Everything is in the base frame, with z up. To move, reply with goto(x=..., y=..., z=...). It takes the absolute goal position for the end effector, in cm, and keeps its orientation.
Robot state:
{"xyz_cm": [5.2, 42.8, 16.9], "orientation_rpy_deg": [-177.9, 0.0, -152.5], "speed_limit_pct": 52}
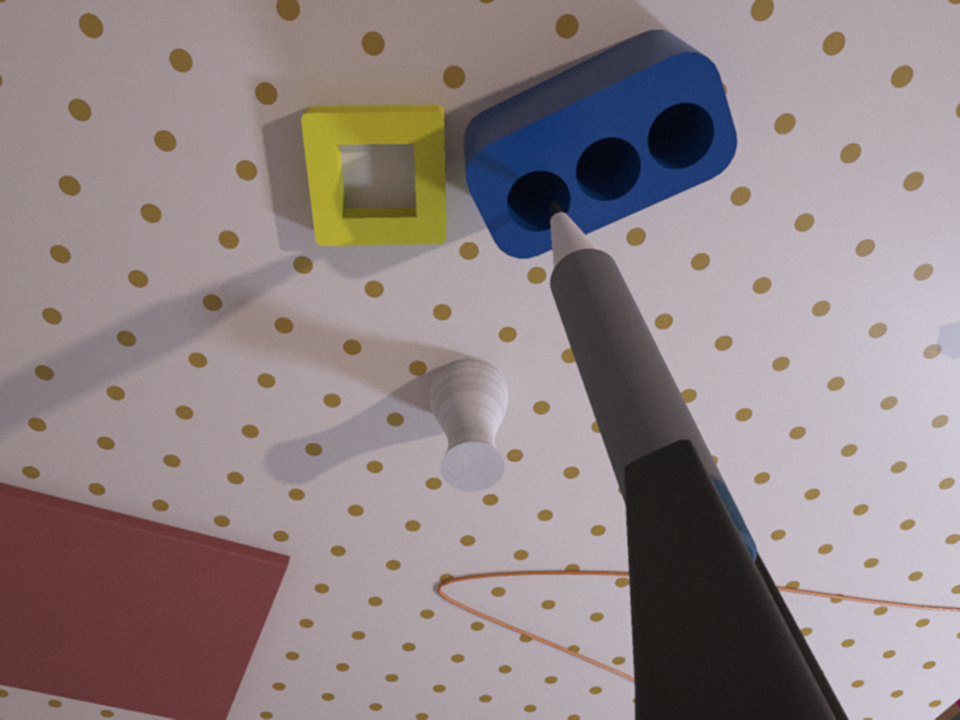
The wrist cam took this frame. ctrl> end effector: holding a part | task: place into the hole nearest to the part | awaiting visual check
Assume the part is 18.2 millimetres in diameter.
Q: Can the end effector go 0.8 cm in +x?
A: goto(x=6.0, y=42.8, z=16.9)
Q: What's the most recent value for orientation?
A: [-177.9, 0.0, -152.5]
